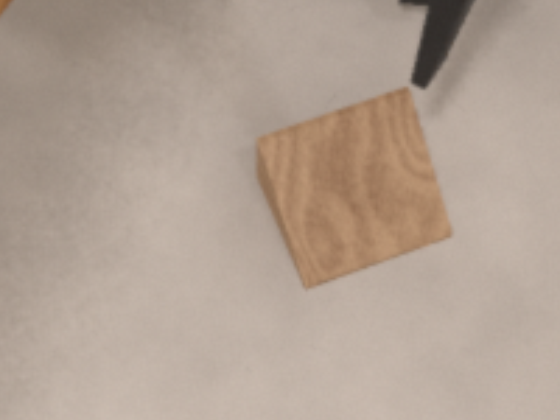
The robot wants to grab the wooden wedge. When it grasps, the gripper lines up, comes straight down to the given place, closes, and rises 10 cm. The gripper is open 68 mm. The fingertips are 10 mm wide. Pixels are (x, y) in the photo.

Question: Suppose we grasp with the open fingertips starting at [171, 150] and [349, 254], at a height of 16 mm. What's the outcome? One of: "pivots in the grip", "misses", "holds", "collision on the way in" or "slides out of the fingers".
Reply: slides out of the fingers
